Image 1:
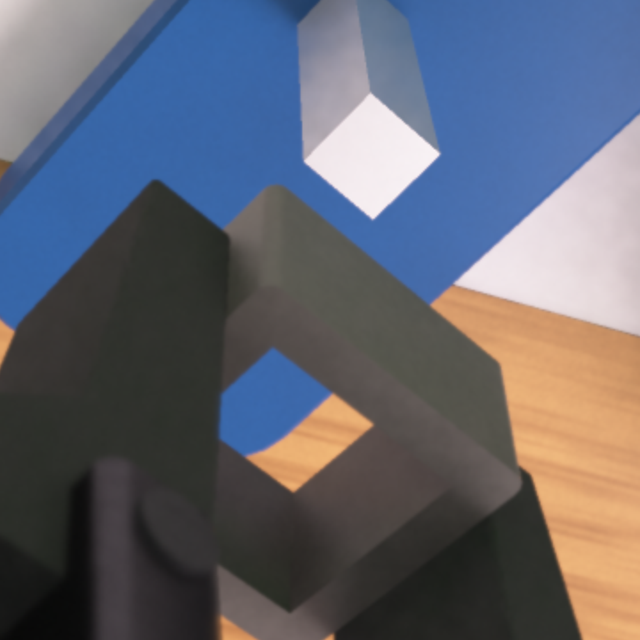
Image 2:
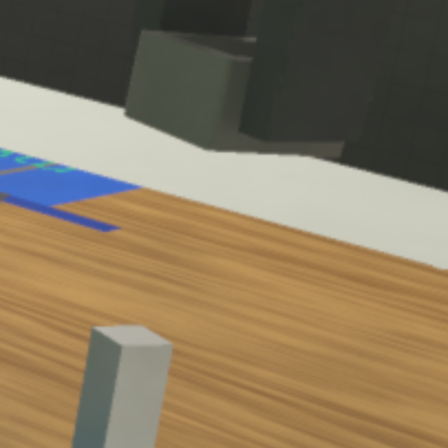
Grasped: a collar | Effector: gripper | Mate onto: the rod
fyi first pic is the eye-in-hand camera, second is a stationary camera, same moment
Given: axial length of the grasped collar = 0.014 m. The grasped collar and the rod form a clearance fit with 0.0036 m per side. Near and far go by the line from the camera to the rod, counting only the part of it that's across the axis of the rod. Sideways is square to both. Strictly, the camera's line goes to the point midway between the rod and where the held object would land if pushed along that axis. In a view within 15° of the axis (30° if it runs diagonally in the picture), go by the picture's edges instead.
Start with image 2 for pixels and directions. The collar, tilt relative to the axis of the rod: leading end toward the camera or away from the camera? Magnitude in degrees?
toward, 2°
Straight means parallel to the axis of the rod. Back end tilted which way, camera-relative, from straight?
Away from the camera.
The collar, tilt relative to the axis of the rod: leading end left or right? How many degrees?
left, 2°
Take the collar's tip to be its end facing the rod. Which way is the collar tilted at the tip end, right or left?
Left
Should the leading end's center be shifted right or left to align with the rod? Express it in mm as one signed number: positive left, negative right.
8.8
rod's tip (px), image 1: [371, 157]
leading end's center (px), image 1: [286, 373]
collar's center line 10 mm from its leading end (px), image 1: [283, 452]
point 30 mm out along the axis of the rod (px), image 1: [394, 312]
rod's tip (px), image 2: [132, 335]
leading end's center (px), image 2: [228, 136]
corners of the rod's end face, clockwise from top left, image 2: [92, 326], [141, 325], [173, 344], [122, 345]
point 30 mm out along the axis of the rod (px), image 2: [163, 160]
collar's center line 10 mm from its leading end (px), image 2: [243, 74]
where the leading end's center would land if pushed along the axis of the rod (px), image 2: [189, 344]
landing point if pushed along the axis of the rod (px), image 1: [283, 180]
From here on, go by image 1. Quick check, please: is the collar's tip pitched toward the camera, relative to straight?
Yes
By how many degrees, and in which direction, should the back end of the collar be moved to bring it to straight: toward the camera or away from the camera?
2°, toward the camera
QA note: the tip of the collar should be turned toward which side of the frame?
Left
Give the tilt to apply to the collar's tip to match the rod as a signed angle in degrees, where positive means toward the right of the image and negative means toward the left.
-2°
